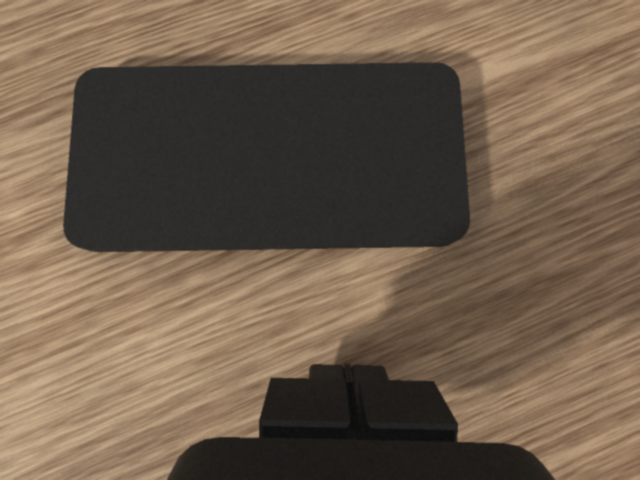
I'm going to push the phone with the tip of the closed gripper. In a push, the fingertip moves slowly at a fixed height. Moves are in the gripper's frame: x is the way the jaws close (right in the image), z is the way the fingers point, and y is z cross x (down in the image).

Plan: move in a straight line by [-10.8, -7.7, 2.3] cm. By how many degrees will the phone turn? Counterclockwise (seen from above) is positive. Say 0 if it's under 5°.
-23

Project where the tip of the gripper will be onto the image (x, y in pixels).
[70, 170]

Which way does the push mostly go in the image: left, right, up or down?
left

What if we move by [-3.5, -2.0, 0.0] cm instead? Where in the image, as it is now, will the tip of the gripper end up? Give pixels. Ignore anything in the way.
[248, 336]
